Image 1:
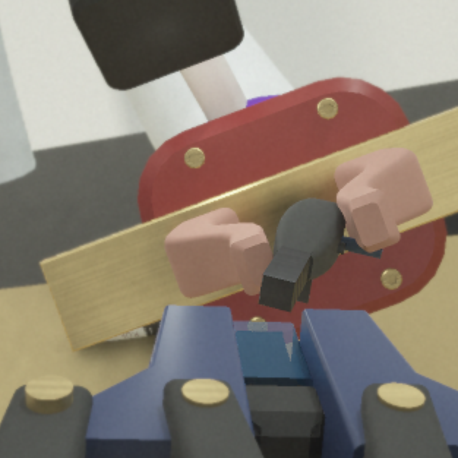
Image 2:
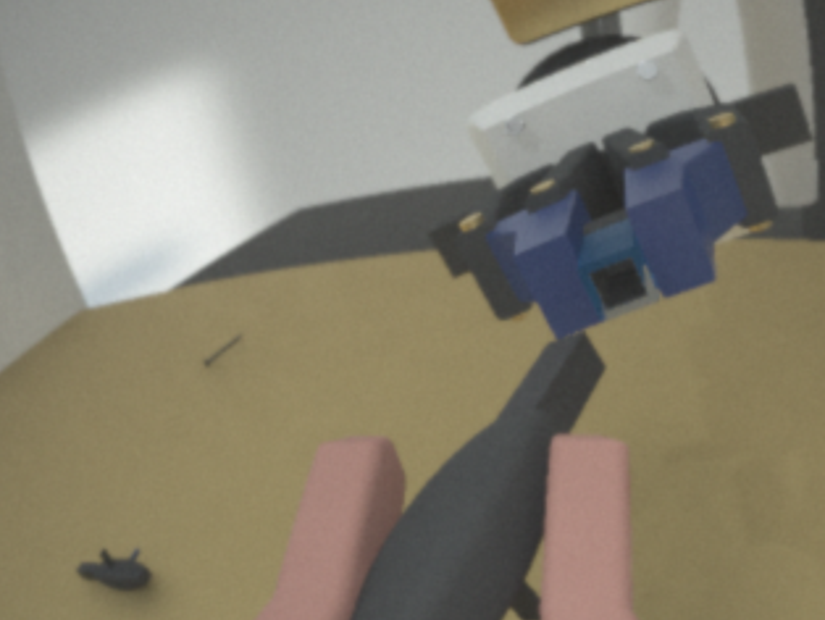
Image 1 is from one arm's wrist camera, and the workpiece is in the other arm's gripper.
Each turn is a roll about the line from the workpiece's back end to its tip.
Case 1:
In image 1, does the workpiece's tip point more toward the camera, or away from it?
toward

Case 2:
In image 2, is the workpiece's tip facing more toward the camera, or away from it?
away

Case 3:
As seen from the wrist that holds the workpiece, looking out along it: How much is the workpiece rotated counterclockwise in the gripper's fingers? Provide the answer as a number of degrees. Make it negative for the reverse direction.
+30
